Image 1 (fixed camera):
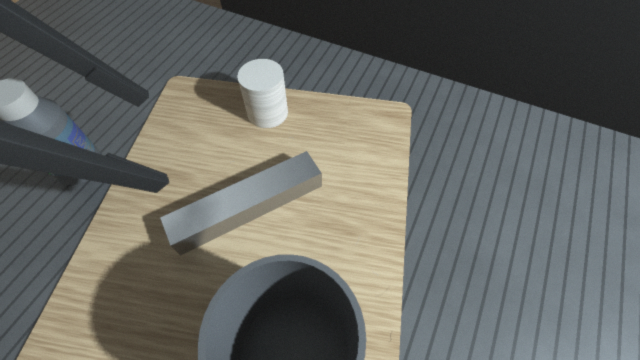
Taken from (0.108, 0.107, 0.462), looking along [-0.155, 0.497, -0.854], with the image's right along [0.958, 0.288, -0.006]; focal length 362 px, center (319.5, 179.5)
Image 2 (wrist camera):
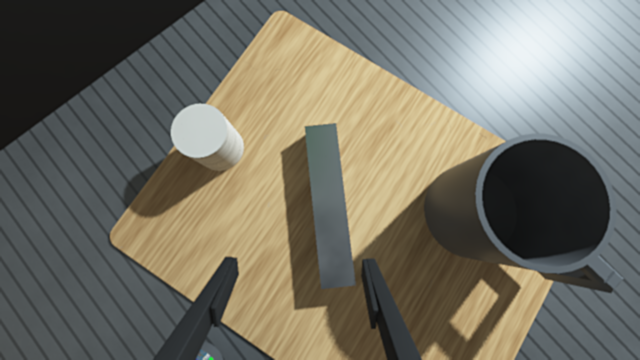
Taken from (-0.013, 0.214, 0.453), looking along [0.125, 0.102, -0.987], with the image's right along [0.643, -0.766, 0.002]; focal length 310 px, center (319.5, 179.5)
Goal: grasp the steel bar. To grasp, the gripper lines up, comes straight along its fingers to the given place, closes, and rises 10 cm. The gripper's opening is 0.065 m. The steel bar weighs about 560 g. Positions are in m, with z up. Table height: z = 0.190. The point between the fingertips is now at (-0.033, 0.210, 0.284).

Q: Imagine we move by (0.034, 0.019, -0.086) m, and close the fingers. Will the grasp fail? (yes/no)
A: no

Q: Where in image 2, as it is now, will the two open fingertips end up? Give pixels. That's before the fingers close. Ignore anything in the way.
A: (276, 205) and (355, 206)
